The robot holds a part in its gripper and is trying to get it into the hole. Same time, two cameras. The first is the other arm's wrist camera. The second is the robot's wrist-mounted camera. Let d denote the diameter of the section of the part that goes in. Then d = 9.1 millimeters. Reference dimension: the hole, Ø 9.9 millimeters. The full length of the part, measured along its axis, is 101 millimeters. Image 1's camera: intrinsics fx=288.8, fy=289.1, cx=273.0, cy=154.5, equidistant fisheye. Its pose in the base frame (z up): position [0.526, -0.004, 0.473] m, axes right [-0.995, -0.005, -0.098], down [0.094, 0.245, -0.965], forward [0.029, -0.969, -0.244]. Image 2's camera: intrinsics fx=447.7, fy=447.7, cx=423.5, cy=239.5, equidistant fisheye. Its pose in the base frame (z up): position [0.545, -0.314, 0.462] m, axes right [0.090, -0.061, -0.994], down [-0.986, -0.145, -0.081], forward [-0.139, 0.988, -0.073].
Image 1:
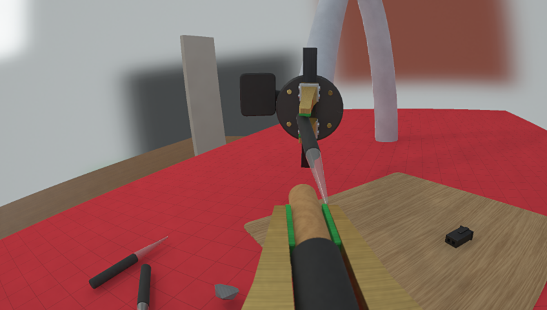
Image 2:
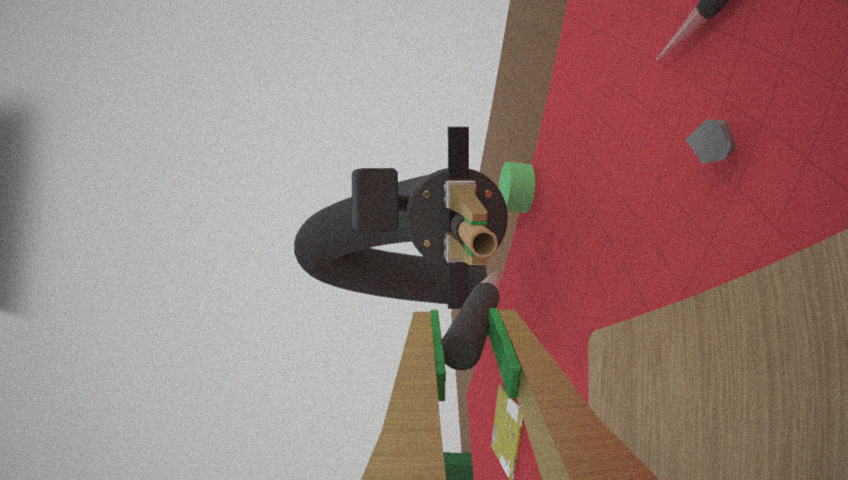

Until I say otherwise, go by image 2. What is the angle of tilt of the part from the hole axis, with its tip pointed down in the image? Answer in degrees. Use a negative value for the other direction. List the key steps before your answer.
Tip at [496, 271]
50 mm back along its center line: [484, 298]
If it were straight, that would be at [524, 303]
The difference has a component of 4.6 px up in the image
At about 2.93 px/mm, that's 4.6 / 2.93 = 1.6 mm
Its back end leans asin(1.6 / 50) = 2° that way, so its tip points down in the image
Answer: +2
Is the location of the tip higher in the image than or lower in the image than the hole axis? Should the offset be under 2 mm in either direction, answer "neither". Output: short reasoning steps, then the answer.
Tip at [496, 271], hole at [483, 243]
Gap along the axis ≈ 2.3 mm
Pushed straight in, it lands at [495, 270]
Its miss has a component of 27.0 px down in the image
Scale that way ≈ 2.25 px/mm
Offset = 27.0 / 2.25 = 12.0 mm
Answer: lower
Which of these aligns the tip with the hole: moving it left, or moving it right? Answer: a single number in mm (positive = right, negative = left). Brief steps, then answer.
Tip at [496, 271], hole at [483, 243]
Gap along the axis ≈ 2.3 mm
Pushed straight in, it lands at [495, 270]
Its miss has a component of 12.6 px right
Scale that way ≈ 2.24 px/mm
Offset = 12.6 / 2.24 = 5.6 mm
Answer: -5.6
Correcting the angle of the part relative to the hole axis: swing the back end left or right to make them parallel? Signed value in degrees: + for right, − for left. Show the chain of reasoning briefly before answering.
Tip at [496, 271]
50 mm back along its center line: [484, 298]
If it were straight, that would be at [524, 303]
The difference has a component of 39.0 px left
At about 2.98 px/mm, that's 39.0 / 2.98 = 13.1 mm
Its back end leans asin(13.1 / 50) = 15° that way, so its tip points right
Answer: +15
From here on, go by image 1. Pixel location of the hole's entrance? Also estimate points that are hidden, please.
[302, 196]
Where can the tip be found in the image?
[326, 204]
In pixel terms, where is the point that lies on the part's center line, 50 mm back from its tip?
[312, 150]
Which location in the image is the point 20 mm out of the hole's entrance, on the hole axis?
[298, 180]
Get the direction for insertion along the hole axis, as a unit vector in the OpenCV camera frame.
[0.00, 0.28, -0.96]
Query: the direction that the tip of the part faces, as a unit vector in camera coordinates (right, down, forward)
[0.03, 0.52, -0.85]
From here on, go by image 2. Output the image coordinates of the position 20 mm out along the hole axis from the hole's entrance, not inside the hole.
[491, 251]
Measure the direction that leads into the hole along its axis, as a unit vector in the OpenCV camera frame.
[-0.02, -0.14, 0.99]
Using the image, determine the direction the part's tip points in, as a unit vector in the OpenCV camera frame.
[0.24, -0.11, 0.97]
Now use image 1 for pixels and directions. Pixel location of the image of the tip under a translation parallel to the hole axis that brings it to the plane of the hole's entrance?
[327, 206]
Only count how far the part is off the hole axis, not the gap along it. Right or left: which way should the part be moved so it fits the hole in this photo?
left
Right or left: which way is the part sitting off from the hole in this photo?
right
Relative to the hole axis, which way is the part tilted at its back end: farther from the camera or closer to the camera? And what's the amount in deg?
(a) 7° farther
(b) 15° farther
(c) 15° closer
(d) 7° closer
c
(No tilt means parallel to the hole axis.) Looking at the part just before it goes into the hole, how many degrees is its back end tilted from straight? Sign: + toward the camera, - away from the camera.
+15°
